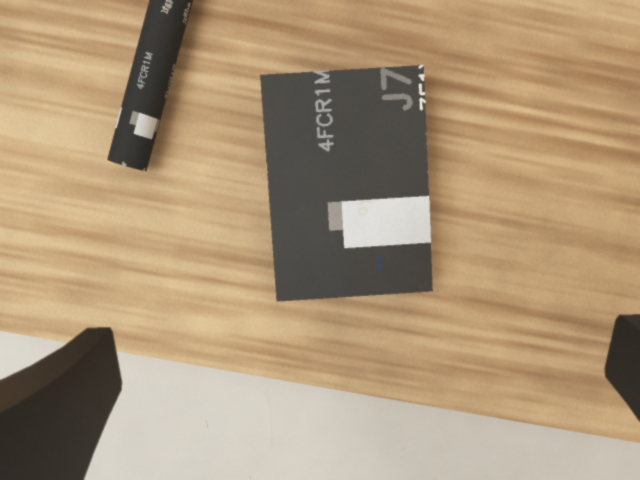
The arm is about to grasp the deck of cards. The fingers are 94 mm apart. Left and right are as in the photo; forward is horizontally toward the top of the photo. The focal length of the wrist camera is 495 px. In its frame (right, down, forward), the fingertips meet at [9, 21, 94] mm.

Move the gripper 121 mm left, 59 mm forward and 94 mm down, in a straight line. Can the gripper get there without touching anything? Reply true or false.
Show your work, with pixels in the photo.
Path of the gripper's tip: [365, 350] to [5, 110]
Height above the table: 128 mm to 34 mm
Nothing is in the way.
Answer: true

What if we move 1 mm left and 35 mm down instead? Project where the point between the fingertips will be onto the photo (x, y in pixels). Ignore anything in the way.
[348, 306]
